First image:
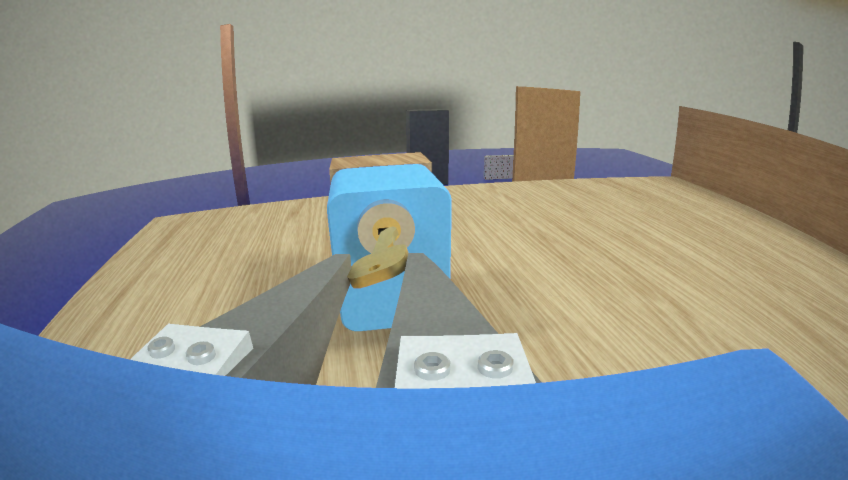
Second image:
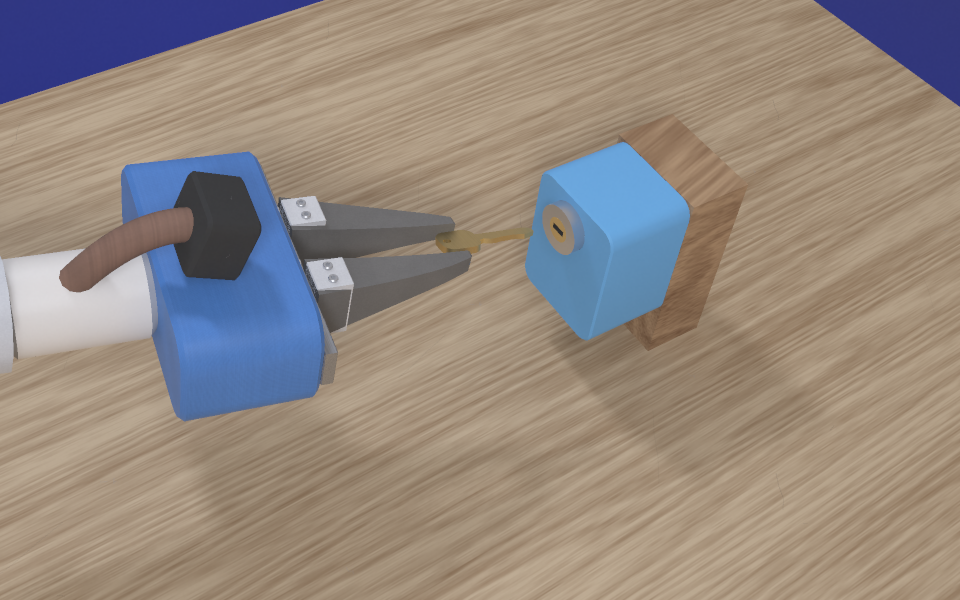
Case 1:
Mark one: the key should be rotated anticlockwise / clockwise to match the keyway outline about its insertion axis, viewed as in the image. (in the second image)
clockwise
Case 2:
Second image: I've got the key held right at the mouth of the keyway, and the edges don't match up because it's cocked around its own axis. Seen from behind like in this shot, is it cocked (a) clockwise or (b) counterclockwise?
b
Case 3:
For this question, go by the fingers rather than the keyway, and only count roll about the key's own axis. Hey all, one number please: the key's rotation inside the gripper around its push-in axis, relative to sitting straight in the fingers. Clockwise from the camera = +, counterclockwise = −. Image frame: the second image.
-19.2°
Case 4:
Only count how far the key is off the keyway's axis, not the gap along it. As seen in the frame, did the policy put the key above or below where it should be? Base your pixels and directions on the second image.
Above
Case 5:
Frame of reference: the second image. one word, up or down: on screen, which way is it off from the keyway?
up
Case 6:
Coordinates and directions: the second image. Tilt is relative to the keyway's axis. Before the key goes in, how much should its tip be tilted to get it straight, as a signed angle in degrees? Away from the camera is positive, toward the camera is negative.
+2.5°
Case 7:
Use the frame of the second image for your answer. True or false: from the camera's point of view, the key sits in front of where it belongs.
True
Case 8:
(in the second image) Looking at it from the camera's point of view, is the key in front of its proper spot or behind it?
front
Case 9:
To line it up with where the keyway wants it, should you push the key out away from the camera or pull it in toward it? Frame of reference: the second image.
Push out
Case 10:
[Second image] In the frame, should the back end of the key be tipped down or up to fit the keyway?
down
